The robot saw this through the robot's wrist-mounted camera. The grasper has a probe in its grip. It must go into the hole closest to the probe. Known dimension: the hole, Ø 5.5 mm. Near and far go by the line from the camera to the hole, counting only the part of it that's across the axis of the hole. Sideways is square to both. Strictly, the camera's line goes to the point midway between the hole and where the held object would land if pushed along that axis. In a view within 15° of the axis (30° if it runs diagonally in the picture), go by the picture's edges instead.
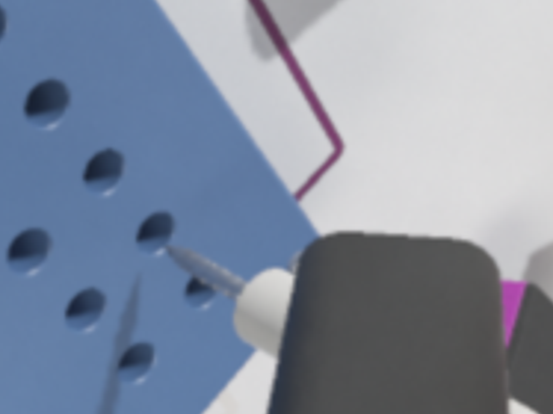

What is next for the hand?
It's lined up and straight, so slide it straight in.
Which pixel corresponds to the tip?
[165, 246]
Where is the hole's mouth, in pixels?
[156, 233]
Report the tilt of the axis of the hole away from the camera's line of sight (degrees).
43°
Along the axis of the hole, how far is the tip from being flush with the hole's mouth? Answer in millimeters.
3.4 mm
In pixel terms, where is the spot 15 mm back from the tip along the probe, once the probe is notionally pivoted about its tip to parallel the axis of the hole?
[243, 293]
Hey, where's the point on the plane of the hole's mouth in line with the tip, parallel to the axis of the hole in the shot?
[148, 236]
